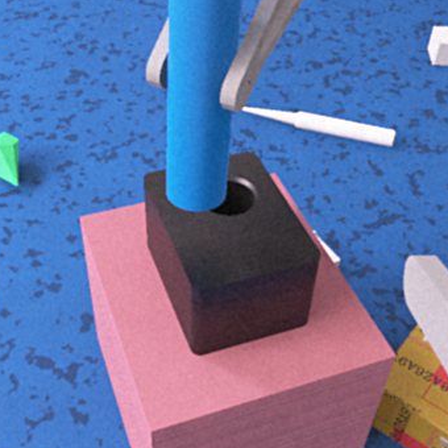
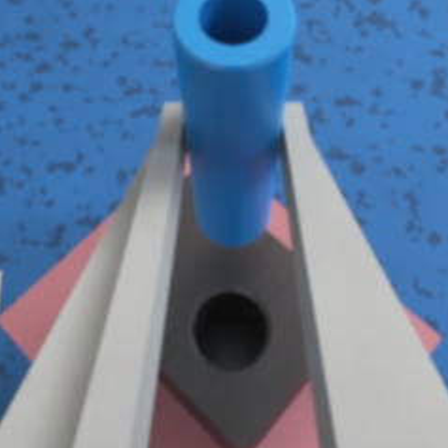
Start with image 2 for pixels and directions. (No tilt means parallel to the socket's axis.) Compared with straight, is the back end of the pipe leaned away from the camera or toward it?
Toward the camera
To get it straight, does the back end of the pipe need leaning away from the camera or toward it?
Away from the camera
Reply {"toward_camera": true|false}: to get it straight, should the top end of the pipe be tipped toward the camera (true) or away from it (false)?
{"toward_camera": false}
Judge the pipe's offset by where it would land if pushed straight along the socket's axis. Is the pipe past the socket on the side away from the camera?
Yes
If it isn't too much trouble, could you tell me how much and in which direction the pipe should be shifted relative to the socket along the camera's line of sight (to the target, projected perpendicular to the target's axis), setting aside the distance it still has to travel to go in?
22.1 mm toward the camera
